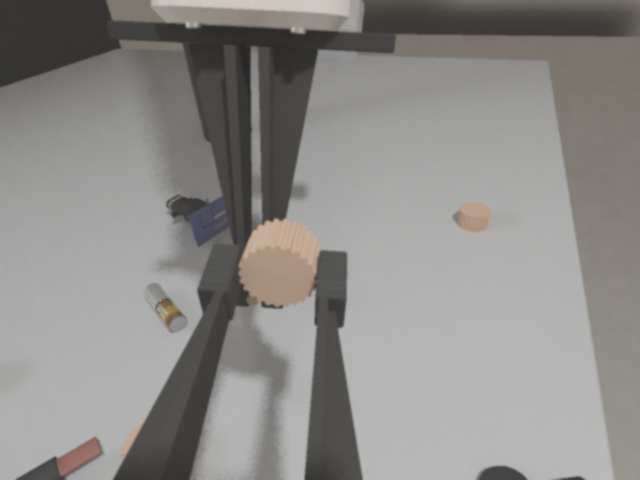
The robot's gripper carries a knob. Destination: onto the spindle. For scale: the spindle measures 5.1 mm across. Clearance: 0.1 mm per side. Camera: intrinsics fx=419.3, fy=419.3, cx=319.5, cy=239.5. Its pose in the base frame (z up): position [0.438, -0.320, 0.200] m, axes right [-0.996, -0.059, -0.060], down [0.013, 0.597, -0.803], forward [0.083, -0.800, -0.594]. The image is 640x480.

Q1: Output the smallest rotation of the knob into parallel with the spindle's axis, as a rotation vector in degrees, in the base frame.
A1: [-1, 0, 2]
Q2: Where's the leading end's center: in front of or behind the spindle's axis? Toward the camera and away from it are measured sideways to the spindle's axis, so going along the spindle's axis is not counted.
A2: In front
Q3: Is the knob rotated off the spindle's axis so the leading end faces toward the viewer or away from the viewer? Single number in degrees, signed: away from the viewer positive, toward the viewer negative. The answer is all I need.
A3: 0
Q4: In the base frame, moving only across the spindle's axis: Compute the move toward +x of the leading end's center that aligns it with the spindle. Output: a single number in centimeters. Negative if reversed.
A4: 1.72
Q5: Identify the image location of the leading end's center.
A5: x=284, y=249
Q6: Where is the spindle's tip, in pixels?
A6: x=252, y=300
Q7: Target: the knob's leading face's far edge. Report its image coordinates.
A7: x=278, y=274
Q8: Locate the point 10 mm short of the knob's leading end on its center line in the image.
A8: x=280, y=266
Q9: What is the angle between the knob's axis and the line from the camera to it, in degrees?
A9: 37
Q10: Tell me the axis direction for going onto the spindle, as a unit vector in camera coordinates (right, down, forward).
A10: [0.06, -0.58, 0.81]
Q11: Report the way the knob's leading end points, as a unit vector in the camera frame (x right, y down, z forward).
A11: [0.09, -0.57, 0.82]
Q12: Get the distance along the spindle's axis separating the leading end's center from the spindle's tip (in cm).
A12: 0.14
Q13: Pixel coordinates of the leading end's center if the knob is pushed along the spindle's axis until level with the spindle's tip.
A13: x=285, y=247
